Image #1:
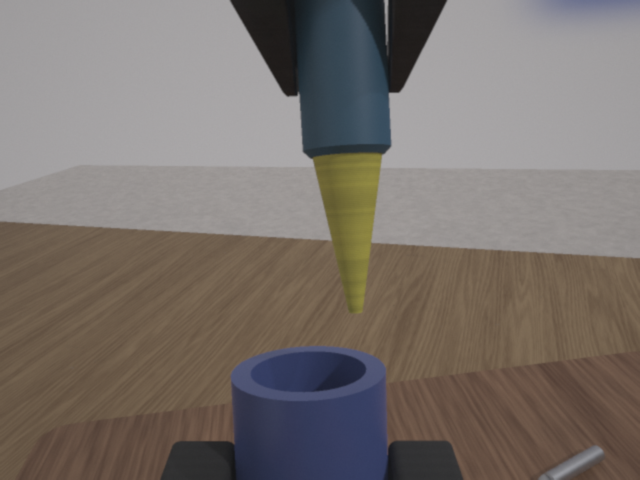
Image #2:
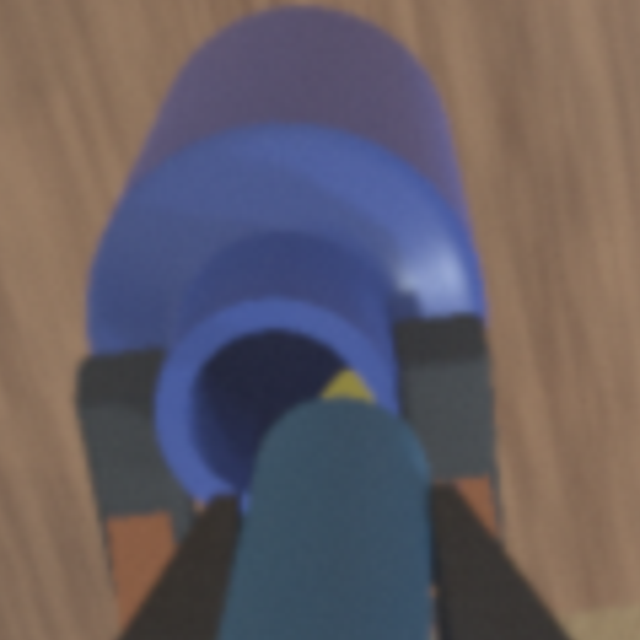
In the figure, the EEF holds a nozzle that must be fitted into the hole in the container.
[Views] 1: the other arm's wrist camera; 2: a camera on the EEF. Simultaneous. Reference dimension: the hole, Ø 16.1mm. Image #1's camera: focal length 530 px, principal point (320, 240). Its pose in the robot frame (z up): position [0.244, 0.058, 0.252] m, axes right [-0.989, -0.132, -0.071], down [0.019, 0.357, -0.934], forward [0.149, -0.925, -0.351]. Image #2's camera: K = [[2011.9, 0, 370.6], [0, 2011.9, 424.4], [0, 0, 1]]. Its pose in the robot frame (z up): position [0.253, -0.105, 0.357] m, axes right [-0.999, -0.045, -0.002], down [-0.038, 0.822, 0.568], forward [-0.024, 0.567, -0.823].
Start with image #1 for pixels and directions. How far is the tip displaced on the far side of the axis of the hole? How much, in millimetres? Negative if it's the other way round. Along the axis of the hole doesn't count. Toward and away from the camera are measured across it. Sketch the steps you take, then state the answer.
Image #1: tip at (355, 312), hole at (308, 369)
Image #2: tip at (350, 382), hole at (276, 415)
Let g be the gap along the axis, d the offset away from image #1's camera, and s the offset to the right in image #1
s ≈ 7.0 mm
In image #1 it looks 7.9 mm out along the axis: 0.94 g + 0.34 d - 0.02 s = 7.9
In image #2 it looks -3.4 mm out along the axis: 0.34 g - 0.92 d - 0.19 s = -3.4
Solving: g = 6.8 mm, d = 4.8 mm
Answer: +4.8
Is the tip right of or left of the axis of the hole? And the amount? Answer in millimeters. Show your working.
Tip at (355, 312), hole at (308, 369)
Gap along the axis ≈ 6.8 mm
Pushed straight in, it lands at (356, 357)
Its miss has a component of 48.8 px right
Scale that way ≈ 6.96 px/mm
Offset = 48.8 / 6.96 = 7.0 mm
Answer: 7.0 mm right
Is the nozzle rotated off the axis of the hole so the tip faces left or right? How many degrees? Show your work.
Tip at (355, 312)
30 mm back along its center line: (344, 104)
If it were straight, that would be at (349, 103)
The difference has a component of 5.1 px left
At about 7.07 px/mm, that's 5.1 / 7.07 = 0.7 mm
Its back end leans asin(0.7 / 30) = 1° that way, so its tip points right
Answer: 1° right
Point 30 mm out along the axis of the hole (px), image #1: (300, 151)
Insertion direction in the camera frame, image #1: [0.03, 0.99, 0.11]
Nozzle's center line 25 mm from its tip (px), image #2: (340, 484)
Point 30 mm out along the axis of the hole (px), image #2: (262, 550)
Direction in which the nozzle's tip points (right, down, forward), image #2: [0.02, -0.32, 0.95]
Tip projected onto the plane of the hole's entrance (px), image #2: (350, 357)
